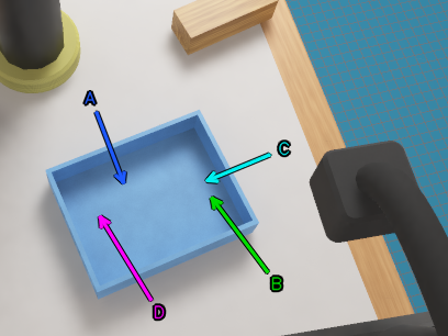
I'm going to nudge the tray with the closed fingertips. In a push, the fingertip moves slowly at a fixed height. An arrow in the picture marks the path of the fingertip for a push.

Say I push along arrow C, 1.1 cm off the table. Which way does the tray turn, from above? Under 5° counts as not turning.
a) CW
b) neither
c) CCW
b
